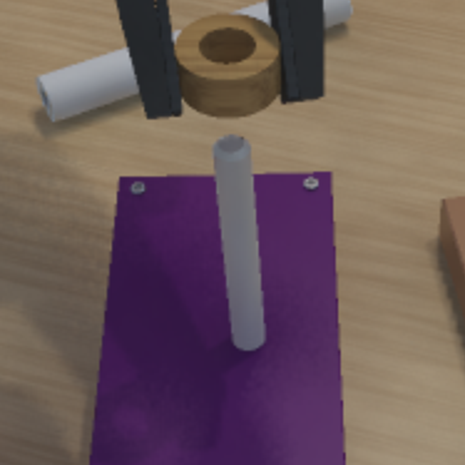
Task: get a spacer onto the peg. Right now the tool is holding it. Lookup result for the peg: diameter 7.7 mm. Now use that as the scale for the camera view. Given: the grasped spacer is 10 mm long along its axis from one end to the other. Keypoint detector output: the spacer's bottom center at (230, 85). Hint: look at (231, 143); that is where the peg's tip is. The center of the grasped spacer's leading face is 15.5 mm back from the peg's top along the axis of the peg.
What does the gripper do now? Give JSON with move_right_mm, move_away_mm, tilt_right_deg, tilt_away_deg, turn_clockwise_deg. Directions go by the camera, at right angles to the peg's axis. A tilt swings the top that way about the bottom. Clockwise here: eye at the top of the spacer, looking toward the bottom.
{"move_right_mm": -0.9, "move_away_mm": 0.5, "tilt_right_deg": 0, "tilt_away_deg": 0, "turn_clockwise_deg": 0}
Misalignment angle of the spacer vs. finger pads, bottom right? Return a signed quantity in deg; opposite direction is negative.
0
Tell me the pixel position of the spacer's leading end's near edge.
(233, 119)
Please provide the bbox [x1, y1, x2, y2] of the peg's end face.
[218, 134, 244, 152]
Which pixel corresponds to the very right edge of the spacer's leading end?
(281, 81)
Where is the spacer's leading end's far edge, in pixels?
(227, 52)
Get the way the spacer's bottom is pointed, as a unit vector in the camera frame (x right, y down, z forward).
[-0.04, 0.65, 0.76]
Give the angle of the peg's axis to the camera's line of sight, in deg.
47
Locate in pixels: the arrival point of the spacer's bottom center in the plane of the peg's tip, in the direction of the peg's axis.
(235, 144)
